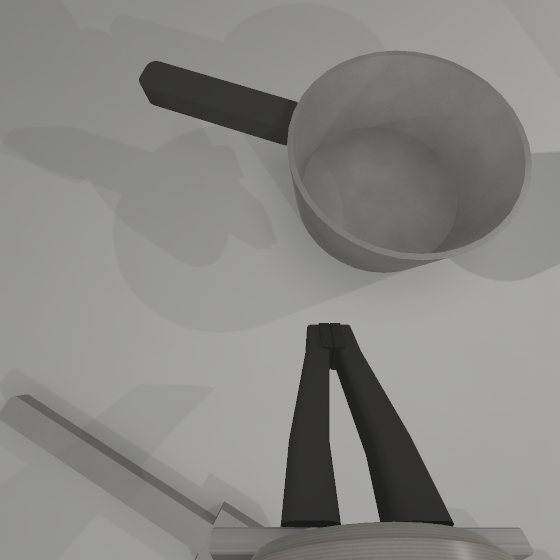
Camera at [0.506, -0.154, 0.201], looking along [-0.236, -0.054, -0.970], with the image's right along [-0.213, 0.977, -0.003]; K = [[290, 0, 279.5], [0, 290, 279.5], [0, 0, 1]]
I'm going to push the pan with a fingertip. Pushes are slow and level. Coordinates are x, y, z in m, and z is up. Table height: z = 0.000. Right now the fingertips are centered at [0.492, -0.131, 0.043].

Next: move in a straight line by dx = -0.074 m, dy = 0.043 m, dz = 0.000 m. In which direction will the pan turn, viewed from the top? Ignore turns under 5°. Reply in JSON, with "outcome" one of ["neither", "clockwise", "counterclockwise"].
{"outcome": "counterclockwise"}
